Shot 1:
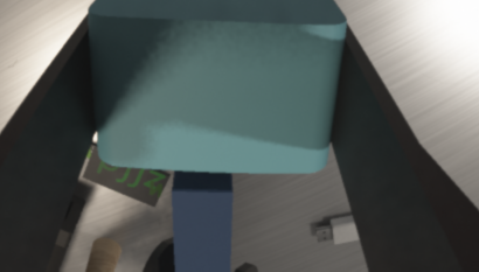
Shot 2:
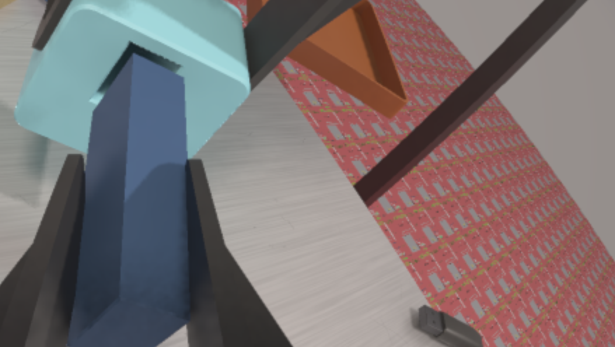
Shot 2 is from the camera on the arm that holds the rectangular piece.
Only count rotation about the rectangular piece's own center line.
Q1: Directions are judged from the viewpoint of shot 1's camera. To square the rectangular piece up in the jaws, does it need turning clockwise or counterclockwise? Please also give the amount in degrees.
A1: clockwise, 28°
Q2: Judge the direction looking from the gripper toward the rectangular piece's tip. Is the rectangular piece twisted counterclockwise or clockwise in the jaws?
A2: clockwise
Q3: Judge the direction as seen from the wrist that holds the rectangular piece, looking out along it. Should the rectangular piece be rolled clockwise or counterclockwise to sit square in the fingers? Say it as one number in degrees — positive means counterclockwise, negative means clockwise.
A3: 28
